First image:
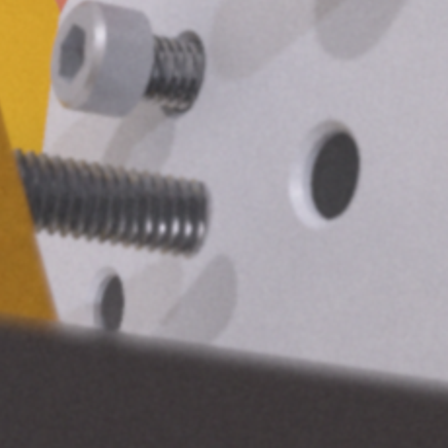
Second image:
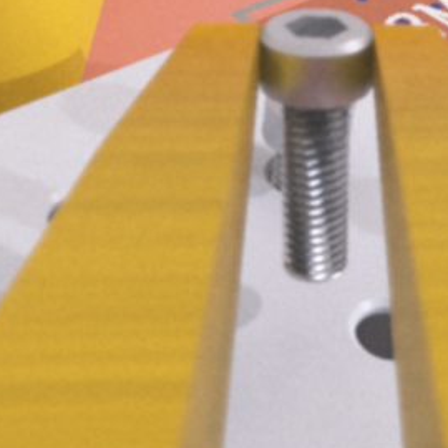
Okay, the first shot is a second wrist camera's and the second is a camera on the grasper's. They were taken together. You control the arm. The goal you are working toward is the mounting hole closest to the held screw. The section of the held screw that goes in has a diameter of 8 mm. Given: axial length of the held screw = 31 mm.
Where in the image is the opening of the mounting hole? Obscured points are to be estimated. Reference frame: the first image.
[323, 174]

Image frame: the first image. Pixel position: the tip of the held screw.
[197, 220]

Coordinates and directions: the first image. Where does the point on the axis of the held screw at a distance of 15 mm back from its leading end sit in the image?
[50, 194]

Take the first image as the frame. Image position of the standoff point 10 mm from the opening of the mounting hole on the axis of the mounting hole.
[233, 159]

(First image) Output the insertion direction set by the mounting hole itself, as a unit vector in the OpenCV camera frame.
[0.92, 0.12, 0.37]

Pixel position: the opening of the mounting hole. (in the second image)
[390, 328]

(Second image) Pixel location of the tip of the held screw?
[314, 264]

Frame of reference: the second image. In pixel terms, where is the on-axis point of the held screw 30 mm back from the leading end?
[316, 33]

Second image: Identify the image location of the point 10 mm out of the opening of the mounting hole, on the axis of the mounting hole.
[403, 270]

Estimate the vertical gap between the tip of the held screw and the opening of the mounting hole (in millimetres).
7.5 mm

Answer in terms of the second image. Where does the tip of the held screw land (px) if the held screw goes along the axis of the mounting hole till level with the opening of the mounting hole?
[307, 308]

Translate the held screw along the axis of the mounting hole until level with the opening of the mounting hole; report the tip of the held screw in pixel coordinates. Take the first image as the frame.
[260, 229]

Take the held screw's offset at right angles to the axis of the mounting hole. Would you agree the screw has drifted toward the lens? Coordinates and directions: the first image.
No

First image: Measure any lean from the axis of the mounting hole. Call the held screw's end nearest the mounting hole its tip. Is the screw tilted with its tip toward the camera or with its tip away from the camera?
It's tilted 12° with its tip toward the camera.

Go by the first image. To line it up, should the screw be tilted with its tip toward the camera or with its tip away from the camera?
Tilt it 12° with its tip away from the camera.
